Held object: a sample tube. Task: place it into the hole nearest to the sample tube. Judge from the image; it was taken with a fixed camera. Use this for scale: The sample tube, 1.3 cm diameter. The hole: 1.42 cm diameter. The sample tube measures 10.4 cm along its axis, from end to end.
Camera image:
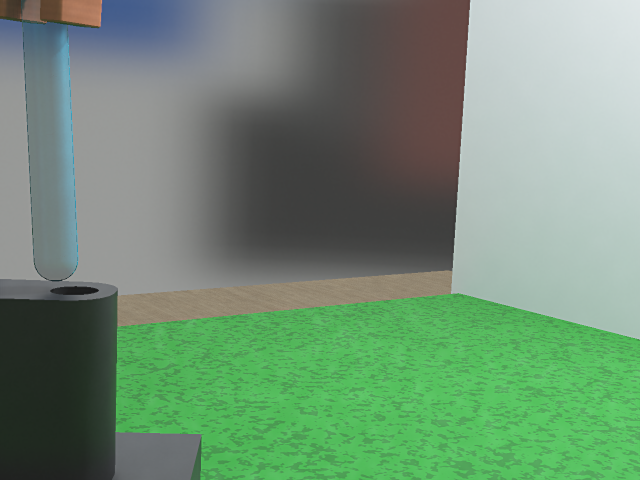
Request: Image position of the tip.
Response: (57, 281)
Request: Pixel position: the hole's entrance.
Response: (74, 290)
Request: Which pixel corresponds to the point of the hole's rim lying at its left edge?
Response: (50, 290)
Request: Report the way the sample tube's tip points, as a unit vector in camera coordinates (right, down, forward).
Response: [0.03, 1.00, 0.06]
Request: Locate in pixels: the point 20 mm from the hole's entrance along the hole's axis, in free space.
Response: (75, 224)
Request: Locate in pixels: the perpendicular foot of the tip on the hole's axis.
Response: (74, 282)
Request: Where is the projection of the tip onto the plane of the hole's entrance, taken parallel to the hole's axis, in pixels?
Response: (57, 288)
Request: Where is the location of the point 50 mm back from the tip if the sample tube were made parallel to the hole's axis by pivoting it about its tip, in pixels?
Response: (58, 114)
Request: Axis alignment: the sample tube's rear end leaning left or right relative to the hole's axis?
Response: Left
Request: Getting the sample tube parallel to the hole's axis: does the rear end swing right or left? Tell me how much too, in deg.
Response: Right, 2.9 degrees
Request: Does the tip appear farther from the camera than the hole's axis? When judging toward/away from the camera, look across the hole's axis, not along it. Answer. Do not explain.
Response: Yes
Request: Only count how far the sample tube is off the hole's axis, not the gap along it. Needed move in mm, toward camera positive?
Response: 3 mm
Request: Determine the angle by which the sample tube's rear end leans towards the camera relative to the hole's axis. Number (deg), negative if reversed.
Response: -4.7
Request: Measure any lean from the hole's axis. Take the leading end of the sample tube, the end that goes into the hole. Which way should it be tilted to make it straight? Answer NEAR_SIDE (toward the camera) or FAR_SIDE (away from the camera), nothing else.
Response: FAR_SIDE
